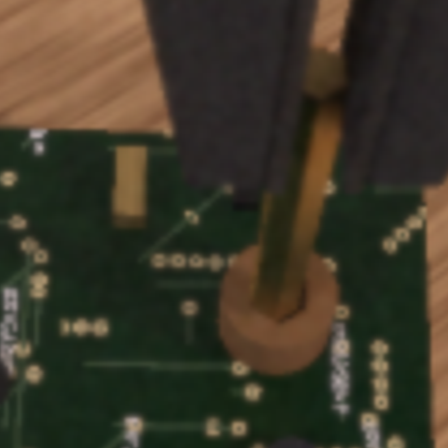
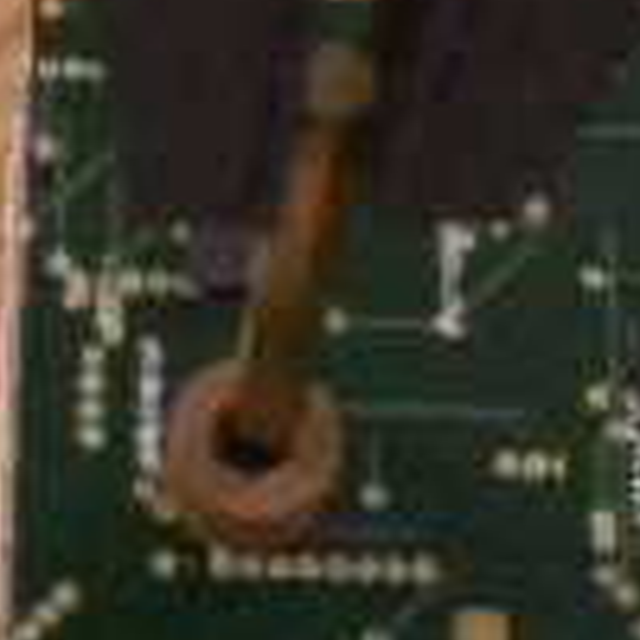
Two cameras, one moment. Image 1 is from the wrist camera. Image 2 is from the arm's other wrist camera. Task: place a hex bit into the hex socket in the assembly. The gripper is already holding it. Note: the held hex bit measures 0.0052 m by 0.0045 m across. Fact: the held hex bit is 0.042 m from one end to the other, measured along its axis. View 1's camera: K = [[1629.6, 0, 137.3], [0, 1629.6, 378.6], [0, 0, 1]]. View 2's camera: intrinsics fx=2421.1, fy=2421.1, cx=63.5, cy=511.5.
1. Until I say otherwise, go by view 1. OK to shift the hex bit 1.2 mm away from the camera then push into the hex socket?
Yes. It's already straight, so go ahead.
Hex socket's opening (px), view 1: [280, 293]
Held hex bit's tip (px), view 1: [273, 298]
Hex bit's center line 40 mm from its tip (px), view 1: [316, 87]
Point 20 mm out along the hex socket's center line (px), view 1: [299, 199]
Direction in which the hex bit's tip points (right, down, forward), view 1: [0.00, 0.35, 0.94]
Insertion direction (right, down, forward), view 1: [0.00, 0.36, 0.93]
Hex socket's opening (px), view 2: [254, 436]
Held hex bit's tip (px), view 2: [266, 413]
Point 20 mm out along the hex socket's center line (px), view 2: [279, 310]
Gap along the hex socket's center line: 1.2 mm
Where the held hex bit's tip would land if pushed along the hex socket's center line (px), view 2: [265, 420]
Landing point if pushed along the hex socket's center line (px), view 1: [272, 303]
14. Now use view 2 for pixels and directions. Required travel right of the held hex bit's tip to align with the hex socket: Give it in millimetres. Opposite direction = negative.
-0.5
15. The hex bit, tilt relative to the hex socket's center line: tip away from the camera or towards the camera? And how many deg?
Towards, 1°
